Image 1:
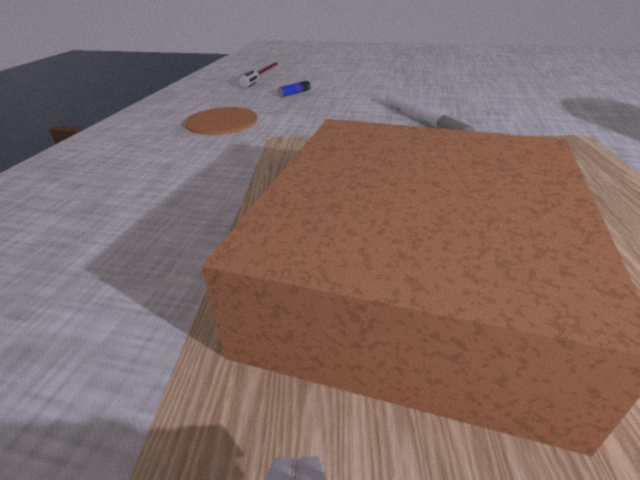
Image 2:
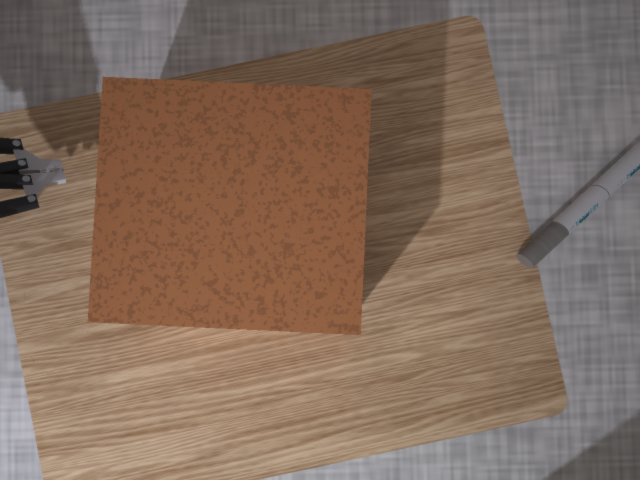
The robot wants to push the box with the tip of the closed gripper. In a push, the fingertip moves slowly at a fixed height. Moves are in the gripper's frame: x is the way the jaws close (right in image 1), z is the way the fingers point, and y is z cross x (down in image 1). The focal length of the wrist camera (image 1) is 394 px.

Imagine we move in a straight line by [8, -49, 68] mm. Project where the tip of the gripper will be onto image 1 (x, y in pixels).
[317, 296]

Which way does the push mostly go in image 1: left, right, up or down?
up

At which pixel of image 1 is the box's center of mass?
[417, 234]

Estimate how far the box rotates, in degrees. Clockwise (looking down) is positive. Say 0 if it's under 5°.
10

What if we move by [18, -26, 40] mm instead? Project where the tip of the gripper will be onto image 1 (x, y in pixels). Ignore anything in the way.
[339, 357]

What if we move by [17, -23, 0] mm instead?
[345, 401]

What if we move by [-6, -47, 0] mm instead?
[274, 334]
